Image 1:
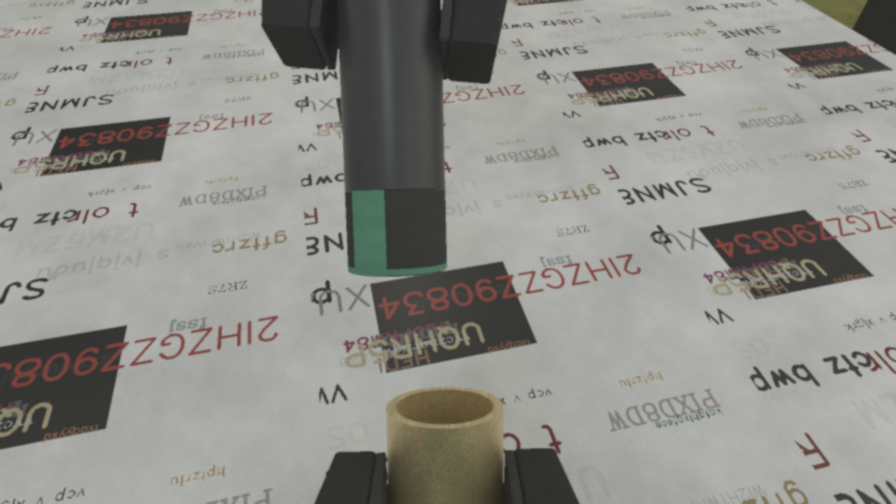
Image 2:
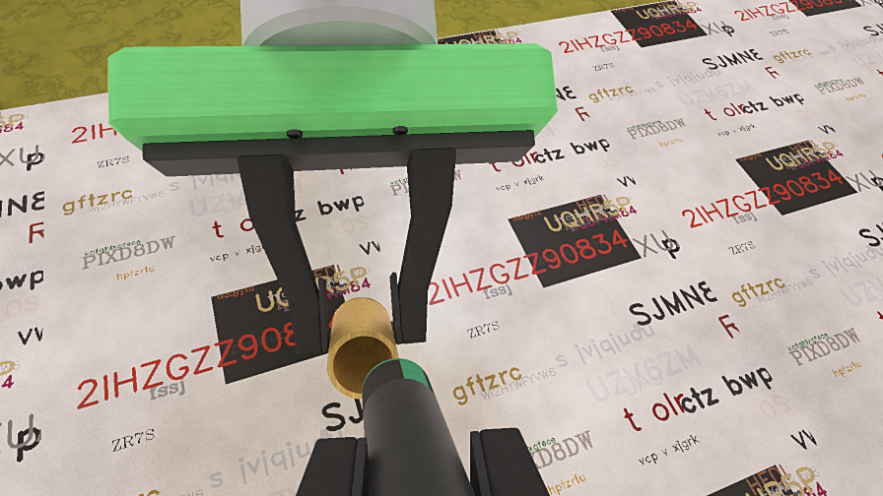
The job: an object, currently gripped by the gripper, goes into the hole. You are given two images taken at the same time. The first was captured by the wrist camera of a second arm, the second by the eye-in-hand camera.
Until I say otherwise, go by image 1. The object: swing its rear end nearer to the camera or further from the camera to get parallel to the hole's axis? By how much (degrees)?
1 degree further

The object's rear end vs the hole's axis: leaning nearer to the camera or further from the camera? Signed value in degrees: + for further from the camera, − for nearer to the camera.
-1

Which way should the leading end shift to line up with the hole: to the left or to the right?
right

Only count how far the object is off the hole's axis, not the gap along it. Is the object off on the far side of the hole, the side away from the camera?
No

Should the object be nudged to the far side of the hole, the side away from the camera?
Yes
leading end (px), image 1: [398, 270]
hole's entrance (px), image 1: [444, 405]
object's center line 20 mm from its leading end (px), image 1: [394, 161]
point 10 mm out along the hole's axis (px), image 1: [444, 354]
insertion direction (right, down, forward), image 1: [0.01, 1.00, 0.08]
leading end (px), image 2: [396, 390]
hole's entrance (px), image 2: [363, 365]
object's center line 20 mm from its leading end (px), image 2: [403, 424]
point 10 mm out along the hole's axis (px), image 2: [364, 377]
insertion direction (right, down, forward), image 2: [-0.16, -0.15, 0.98]
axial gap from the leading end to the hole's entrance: 26.5 mm
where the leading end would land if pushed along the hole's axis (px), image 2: [389, 356]
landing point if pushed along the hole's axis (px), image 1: [400, 409]

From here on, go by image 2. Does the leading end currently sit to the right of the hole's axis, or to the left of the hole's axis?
right
